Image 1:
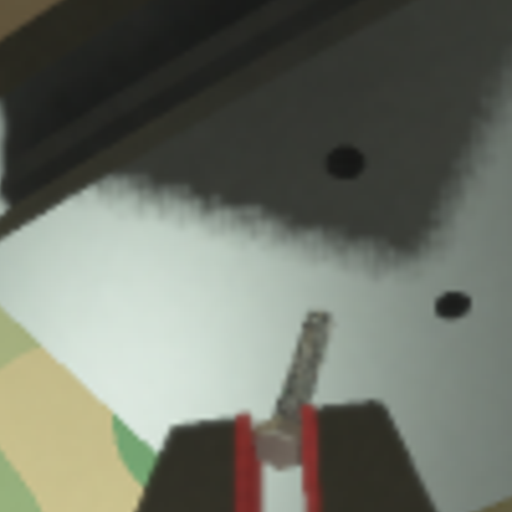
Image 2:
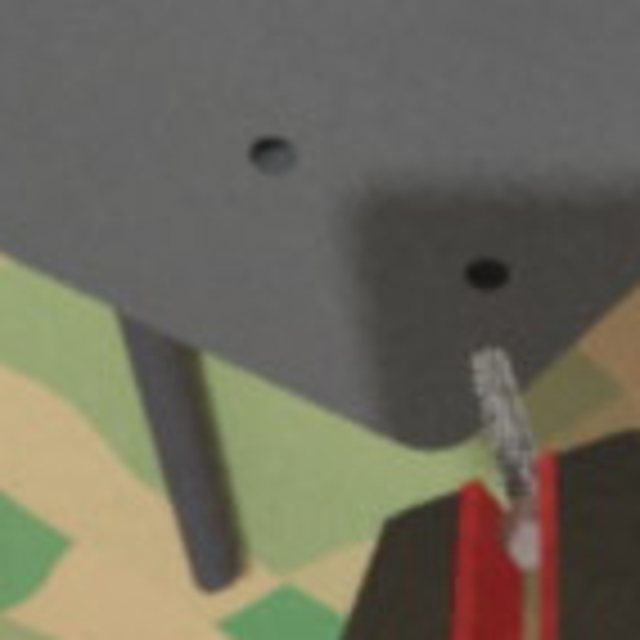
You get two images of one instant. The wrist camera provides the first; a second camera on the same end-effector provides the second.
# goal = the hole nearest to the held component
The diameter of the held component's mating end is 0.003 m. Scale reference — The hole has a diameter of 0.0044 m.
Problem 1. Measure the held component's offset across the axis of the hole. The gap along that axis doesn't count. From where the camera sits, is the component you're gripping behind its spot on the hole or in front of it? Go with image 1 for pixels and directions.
Behind
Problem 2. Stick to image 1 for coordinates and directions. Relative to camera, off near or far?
Far
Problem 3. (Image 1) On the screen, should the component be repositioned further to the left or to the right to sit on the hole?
It should be repositioned further to the right.
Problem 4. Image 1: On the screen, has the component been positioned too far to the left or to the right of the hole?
It has been positioned too far to the left.
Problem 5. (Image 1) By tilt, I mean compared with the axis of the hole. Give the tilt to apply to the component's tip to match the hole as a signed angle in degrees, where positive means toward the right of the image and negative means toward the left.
-14.3°
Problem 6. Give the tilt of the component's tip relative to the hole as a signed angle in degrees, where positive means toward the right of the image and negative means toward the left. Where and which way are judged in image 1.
+14.3°
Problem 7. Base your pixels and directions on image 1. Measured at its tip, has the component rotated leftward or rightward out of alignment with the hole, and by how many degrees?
Rightward, 14.3°
